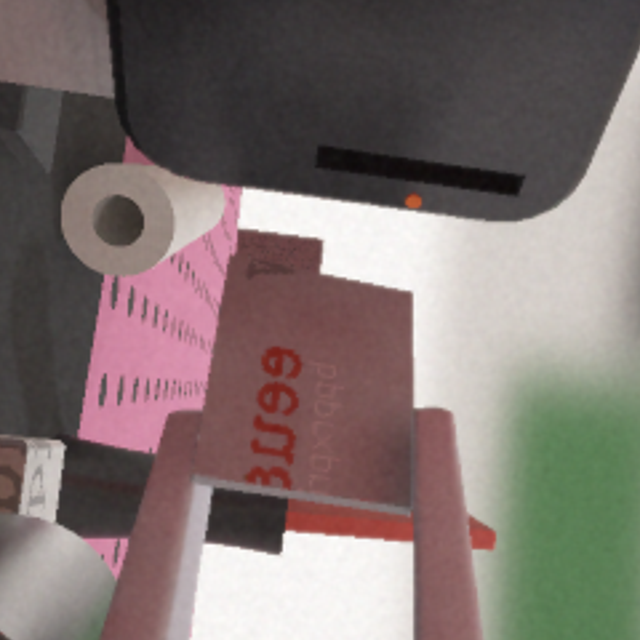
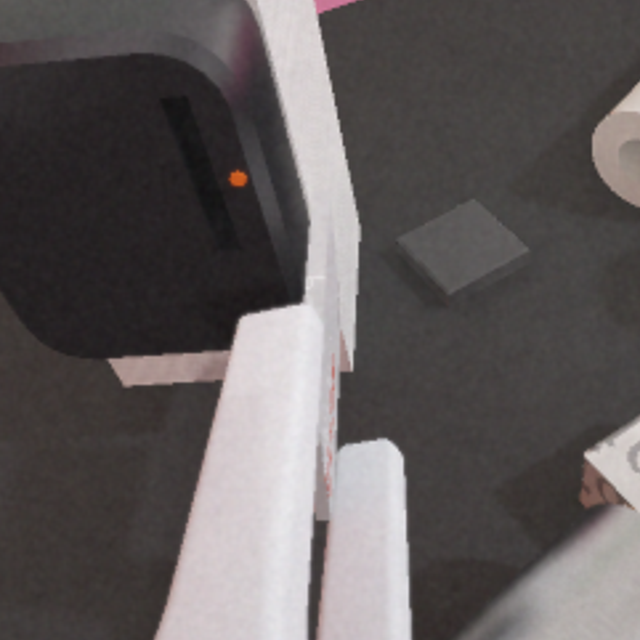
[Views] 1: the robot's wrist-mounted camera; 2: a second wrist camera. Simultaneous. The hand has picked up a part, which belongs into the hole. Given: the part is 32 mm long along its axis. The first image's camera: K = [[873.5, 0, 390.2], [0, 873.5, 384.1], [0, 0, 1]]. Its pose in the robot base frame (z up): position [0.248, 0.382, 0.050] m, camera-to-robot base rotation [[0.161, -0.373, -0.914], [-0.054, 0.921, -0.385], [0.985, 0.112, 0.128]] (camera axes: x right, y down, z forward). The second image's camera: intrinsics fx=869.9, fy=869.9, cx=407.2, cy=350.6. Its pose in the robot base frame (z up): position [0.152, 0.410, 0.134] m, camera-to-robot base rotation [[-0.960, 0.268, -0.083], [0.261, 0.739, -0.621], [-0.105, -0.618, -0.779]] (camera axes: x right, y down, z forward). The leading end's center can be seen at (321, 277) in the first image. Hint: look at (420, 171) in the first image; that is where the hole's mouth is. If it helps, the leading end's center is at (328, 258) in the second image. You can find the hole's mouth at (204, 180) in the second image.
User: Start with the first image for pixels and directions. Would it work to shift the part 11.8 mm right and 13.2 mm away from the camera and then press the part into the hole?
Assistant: No. That move goes the wrong way. Twist the part 6° counterclockwise, as seen from its back end. Shift the part 11.8 mm right and 13.2 mm towards the camera. Then slide it straight in.
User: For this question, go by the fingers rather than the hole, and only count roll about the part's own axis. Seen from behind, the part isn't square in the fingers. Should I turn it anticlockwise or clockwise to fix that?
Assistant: anticlockwise
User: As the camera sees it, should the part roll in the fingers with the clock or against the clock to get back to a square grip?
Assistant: against the clock
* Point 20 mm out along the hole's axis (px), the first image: (422, 291)
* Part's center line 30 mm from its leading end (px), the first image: (305, 480)
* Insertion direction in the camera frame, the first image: [0.01, -0.79, 0.61]
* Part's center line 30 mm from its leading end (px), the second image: (317, 453)
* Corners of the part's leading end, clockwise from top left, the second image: (313, 188), (330, 188), (341, 318), (326, 318)
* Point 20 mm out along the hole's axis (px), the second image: (178, 297)
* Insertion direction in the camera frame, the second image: [0.00, -0.78, 0.62]
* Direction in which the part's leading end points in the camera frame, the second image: [-0.02, -0.78, 0.63]
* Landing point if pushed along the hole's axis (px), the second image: (330, 229)
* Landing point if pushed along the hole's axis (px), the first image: (324, 247)
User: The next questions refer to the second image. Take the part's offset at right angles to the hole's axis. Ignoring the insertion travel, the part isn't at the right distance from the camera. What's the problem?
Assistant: It's too far from the camera.
